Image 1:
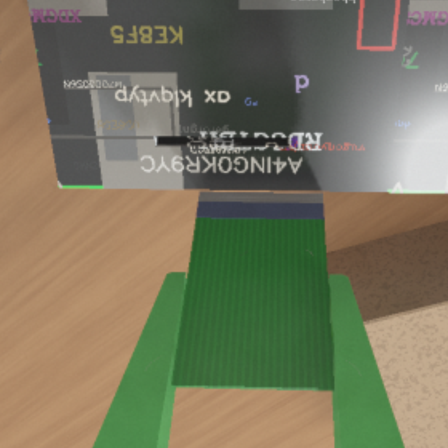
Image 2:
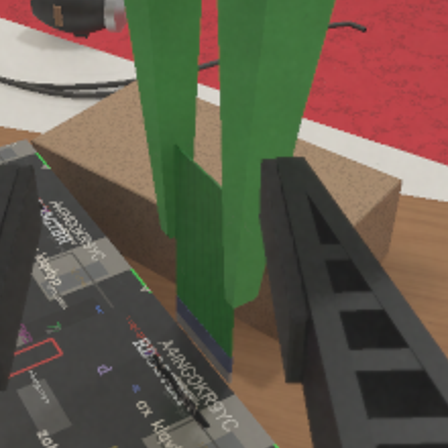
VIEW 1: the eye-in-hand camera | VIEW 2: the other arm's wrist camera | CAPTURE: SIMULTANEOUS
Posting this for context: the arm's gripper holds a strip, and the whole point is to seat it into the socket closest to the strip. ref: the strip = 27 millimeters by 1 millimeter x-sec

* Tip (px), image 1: (261, 194)
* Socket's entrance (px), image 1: (222, 141)
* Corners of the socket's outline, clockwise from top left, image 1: (155, 137), (288, 138), (288, 146), (156, 145)
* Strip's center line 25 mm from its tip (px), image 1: (258, 262)
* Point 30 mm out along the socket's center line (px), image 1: (212, 222)
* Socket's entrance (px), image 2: (178, 389)
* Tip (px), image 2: (203, 350)
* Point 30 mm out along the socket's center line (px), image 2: (176, 307)
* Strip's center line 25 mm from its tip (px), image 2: (203, 283)
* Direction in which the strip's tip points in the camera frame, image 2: [0.02, 0.77, 0.63]
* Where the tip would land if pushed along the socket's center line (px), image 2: (203, 350)
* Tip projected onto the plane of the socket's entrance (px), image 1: (261, 193)
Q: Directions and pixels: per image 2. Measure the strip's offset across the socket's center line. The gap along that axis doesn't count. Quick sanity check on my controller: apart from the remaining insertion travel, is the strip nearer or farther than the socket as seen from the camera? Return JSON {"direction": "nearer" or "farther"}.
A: {"direction": "farther"}
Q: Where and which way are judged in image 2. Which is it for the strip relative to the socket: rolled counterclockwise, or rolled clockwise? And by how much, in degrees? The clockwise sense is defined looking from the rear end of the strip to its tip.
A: 0.0°
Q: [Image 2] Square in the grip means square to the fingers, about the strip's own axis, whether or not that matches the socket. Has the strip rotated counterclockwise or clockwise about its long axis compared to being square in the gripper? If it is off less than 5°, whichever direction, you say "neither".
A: neither
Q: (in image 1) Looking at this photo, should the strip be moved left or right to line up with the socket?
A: It should be moved left.
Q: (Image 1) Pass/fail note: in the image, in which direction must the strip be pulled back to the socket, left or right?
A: Left
